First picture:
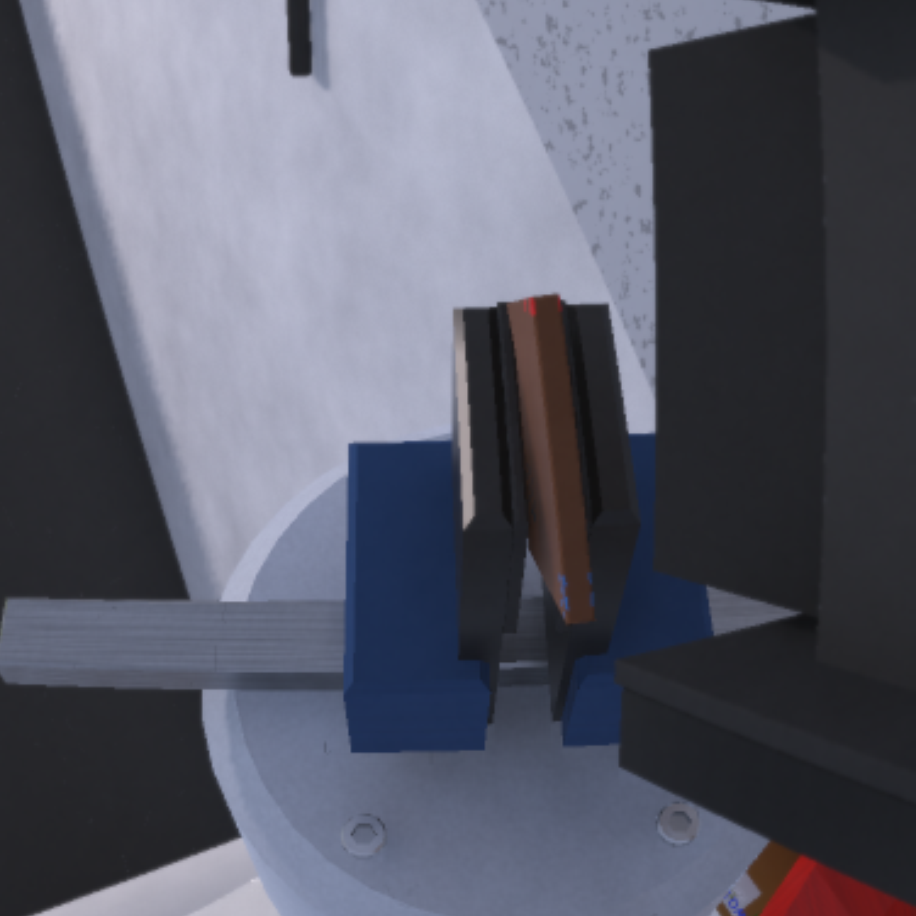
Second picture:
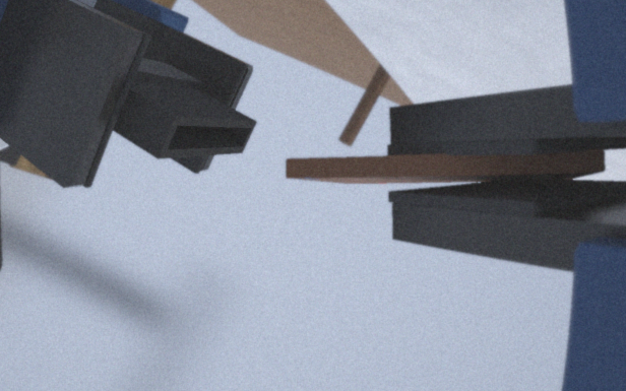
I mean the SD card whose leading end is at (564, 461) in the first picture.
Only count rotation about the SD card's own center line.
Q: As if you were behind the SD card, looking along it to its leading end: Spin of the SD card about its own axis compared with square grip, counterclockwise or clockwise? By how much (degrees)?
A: 5 degrees clockwise

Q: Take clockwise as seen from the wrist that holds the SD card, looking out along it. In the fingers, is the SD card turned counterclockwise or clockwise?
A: Clockwise

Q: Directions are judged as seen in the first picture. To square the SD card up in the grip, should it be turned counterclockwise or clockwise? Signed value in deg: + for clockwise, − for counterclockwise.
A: 5

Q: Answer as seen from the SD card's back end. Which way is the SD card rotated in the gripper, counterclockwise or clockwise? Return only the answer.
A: Clockwise
